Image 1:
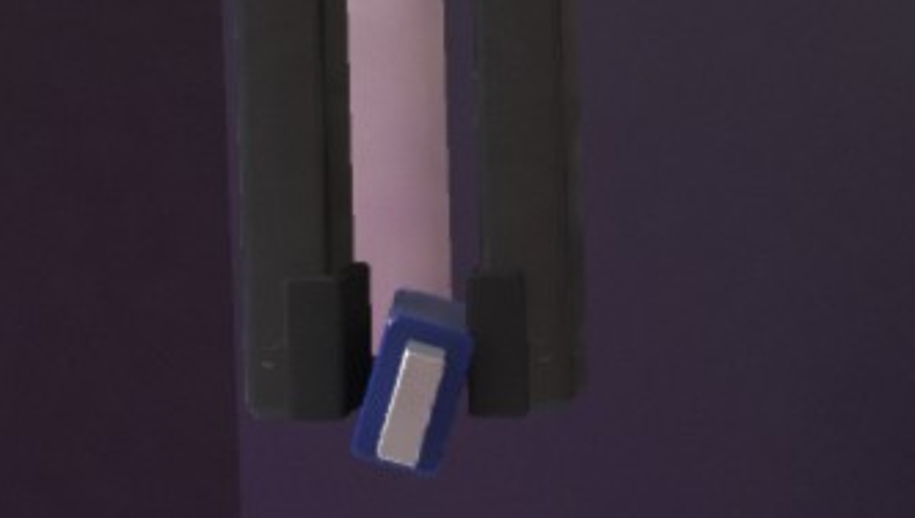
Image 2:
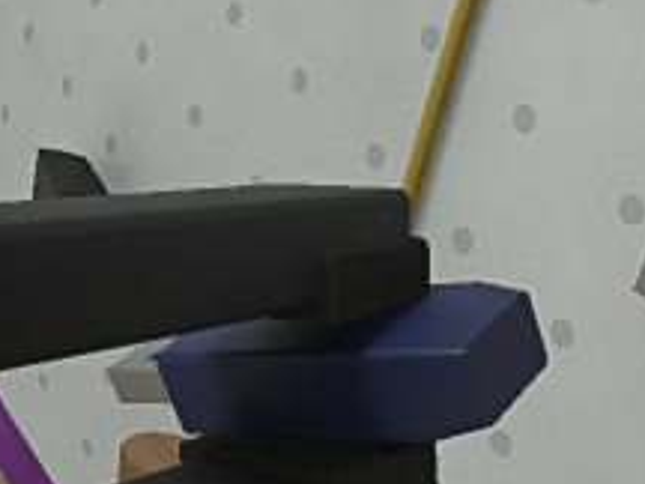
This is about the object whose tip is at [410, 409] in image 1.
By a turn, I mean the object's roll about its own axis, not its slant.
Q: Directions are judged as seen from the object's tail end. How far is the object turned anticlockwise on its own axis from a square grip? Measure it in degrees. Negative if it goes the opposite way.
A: 18
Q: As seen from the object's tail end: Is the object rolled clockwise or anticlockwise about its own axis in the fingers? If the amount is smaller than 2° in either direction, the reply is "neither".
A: Anticlockwise
